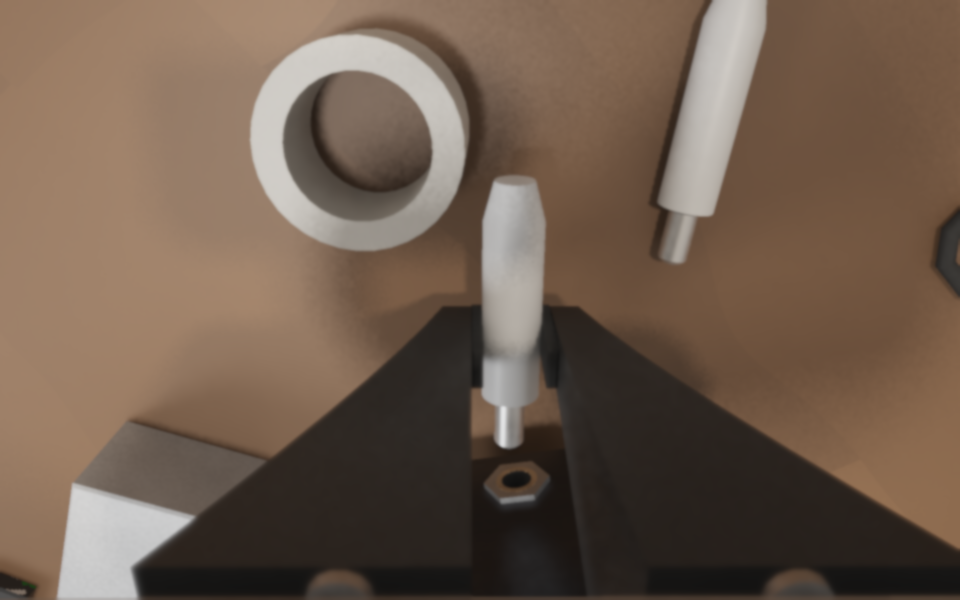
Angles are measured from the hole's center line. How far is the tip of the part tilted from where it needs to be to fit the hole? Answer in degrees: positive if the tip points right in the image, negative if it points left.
-9°
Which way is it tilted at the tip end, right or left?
left
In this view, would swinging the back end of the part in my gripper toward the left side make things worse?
No
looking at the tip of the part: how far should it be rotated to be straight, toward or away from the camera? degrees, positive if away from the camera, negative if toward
-2°
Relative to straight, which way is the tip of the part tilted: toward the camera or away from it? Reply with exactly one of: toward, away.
away
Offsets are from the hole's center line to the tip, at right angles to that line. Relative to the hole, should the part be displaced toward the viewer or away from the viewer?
Away from the viewer
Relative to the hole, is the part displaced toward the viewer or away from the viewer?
Toward the viewer
